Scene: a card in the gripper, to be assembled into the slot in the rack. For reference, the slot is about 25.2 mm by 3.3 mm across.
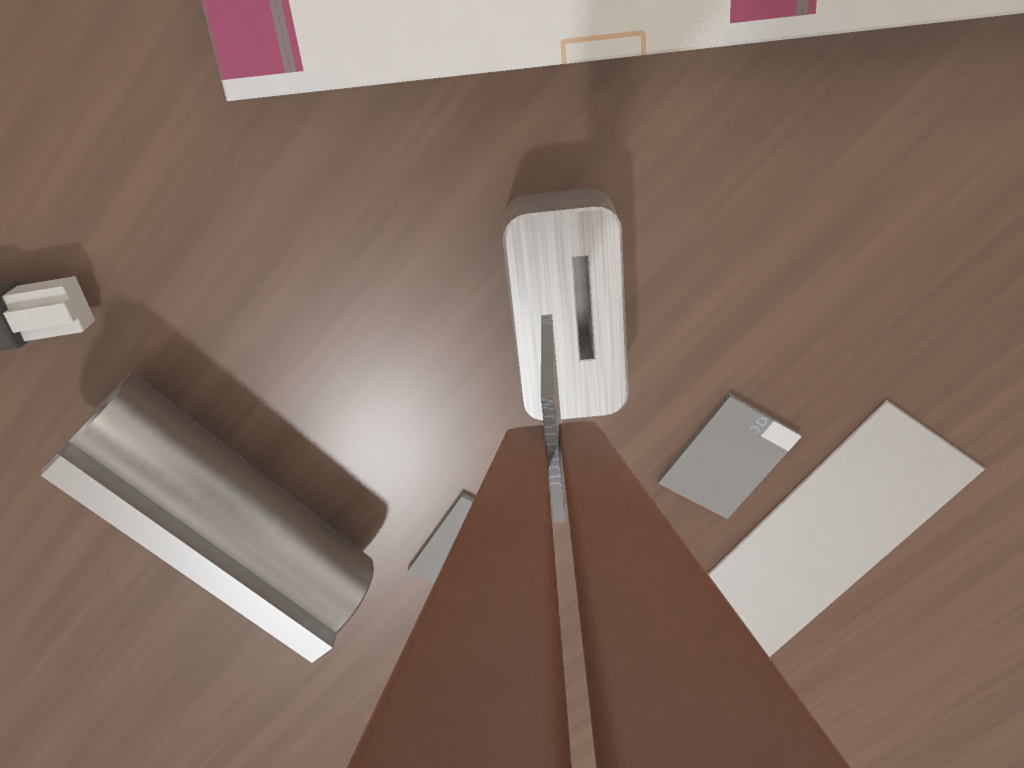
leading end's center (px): (551, 371)
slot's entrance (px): (584, 310)
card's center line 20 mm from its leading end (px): (552, 424)
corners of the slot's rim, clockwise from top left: (572, 258), (588, 256), (594, 359), (580, 360)
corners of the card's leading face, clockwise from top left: (540, 314), (552, 313), (561, 423), (551, 424)
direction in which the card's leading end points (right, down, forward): [0.03, -0.47, 0.88]
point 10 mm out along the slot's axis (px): (588, 328)
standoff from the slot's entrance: 29.6 mm
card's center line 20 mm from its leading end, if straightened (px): (557, 424)
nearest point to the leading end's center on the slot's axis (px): (597, 370)
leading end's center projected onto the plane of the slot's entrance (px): (545, 311)
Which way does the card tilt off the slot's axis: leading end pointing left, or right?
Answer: right
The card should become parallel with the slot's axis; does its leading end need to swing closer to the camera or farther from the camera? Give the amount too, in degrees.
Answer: 1 degree closer
